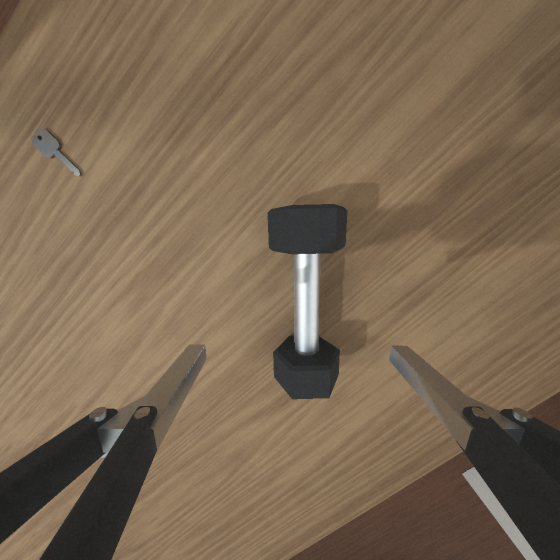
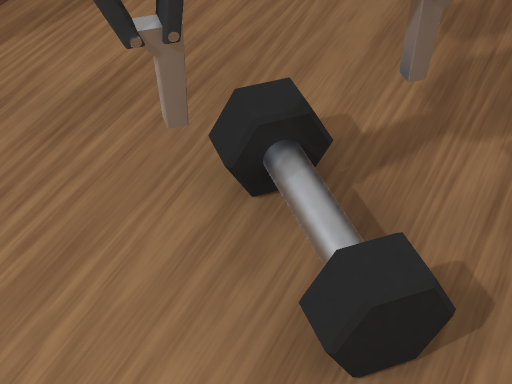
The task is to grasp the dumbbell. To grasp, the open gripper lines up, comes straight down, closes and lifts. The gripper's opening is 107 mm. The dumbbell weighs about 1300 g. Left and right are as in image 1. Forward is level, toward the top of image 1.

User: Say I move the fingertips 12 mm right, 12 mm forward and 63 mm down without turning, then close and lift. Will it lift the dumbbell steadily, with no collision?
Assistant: No.

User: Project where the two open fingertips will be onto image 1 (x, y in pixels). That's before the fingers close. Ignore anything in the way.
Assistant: (243, 296) and (367, 297)

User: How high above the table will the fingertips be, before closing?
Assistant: 47 mm

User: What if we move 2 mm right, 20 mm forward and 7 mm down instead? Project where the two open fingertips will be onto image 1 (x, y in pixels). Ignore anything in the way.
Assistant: (210, 315) and (391, 317)

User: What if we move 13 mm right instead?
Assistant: (229, 352) and (413, 353)

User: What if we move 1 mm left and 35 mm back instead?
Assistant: (208, 402) and (380, 402)
